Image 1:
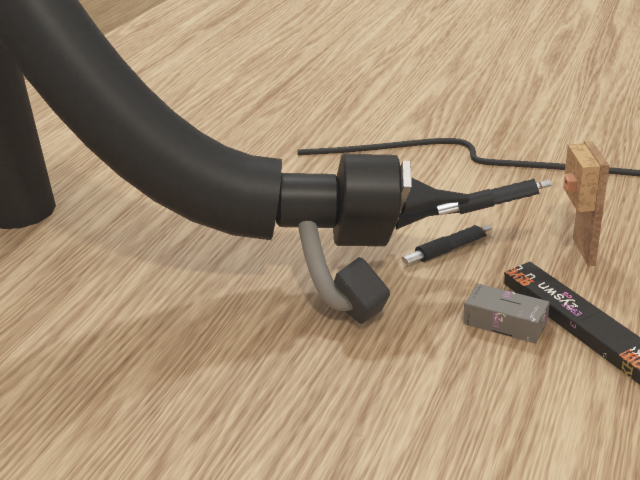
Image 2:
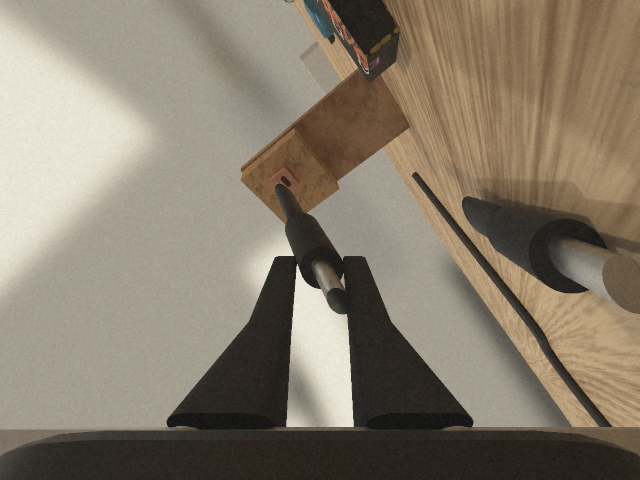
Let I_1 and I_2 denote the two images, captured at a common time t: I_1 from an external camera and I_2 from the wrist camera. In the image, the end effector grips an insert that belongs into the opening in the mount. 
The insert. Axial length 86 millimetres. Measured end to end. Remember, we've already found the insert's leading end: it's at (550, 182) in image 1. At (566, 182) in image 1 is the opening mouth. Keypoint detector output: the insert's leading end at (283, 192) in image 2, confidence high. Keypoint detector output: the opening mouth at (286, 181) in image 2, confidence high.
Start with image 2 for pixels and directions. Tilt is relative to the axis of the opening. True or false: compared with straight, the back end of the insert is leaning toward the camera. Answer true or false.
true
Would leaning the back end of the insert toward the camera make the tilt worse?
Yes
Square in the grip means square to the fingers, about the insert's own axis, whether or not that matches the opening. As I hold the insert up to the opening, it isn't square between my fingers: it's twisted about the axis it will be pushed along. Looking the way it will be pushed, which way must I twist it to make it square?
Clockwise
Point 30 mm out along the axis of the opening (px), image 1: (526, 185)
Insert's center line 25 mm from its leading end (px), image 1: (517, 190)
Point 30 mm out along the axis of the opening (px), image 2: (286, 209)
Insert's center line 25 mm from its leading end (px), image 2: (293, 211)
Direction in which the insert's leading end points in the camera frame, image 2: [-0.26, -0.44, 0.86]
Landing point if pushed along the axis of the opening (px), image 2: (283, 182)
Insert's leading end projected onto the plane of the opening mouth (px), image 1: (566, 181)
